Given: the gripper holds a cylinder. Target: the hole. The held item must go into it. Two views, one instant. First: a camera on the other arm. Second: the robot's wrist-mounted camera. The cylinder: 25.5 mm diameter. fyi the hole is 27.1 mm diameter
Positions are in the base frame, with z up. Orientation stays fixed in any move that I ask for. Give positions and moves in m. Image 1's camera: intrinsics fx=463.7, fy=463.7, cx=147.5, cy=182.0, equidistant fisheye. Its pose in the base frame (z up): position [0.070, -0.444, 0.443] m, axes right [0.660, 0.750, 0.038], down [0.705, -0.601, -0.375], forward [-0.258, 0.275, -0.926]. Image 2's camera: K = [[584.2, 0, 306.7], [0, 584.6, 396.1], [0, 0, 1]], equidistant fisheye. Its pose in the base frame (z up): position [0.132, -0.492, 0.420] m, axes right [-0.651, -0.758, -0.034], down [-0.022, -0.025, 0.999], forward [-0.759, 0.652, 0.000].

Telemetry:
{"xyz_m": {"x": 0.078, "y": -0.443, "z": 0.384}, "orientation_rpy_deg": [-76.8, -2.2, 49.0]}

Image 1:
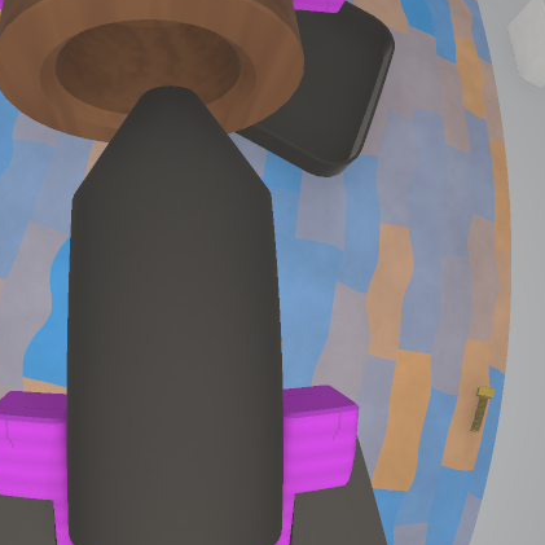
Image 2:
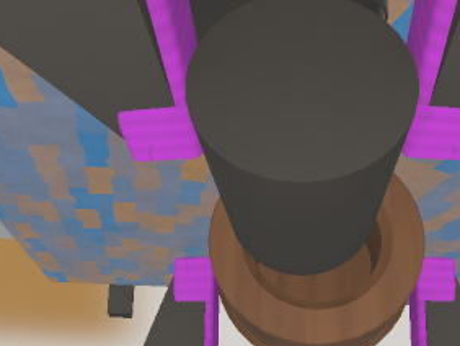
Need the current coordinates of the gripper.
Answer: {"x": 0.078, "y": -0.443, "z": 0.384}
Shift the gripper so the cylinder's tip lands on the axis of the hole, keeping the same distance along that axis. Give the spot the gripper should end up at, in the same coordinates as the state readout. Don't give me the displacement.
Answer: {"x": 0.076, "y": -0.445, "z": 0.384}
